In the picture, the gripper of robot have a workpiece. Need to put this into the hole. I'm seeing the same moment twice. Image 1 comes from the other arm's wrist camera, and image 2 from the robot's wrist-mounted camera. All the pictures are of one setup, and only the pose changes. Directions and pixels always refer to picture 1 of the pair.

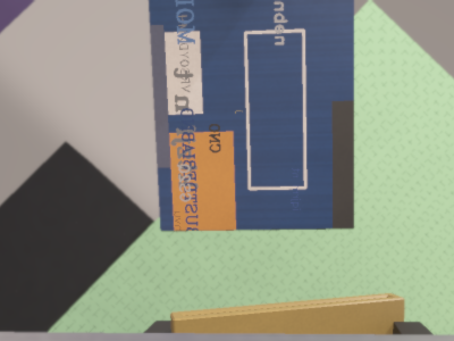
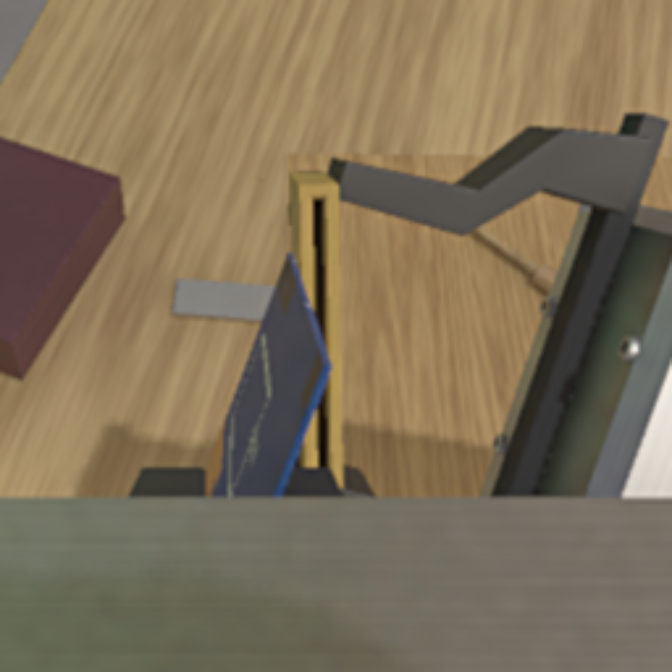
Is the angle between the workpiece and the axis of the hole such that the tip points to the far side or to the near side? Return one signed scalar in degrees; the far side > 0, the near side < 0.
0

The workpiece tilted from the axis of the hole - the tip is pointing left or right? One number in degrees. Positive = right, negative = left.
0

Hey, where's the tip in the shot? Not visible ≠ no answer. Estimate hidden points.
[256, 230]

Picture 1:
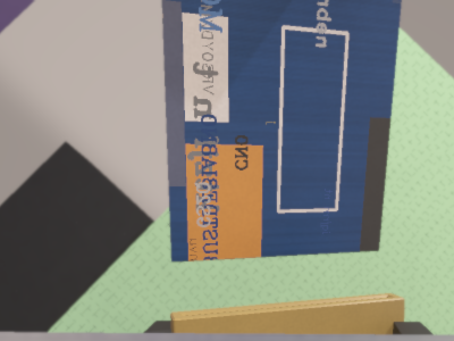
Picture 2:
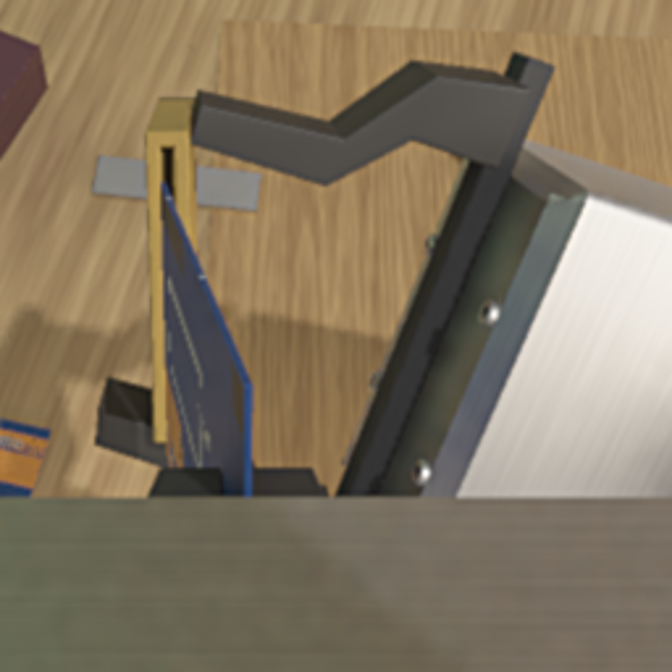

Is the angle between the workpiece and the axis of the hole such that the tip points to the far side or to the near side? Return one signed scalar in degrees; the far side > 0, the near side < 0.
9

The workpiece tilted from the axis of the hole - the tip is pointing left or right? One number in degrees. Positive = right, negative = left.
-3

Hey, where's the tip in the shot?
[281, 256]

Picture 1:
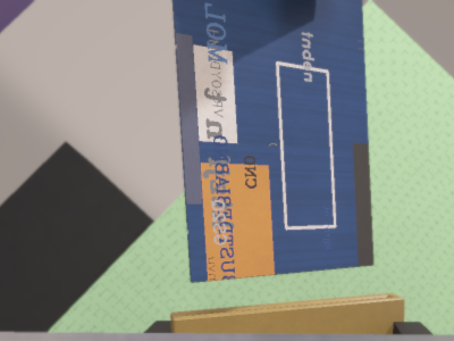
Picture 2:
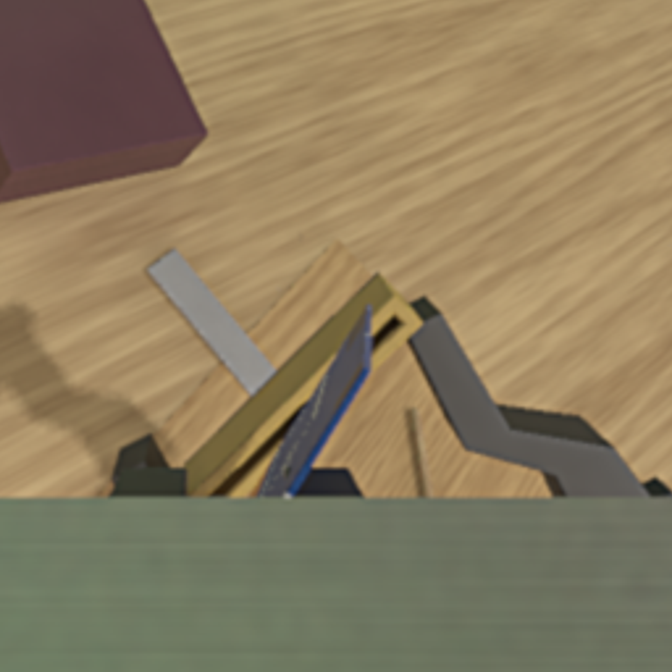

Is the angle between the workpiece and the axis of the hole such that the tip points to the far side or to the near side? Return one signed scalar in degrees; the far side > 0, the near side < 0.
-5

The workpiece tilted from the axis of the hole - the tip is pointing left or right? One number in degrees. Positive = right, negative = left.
2

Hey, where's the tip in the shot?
[292, 273]
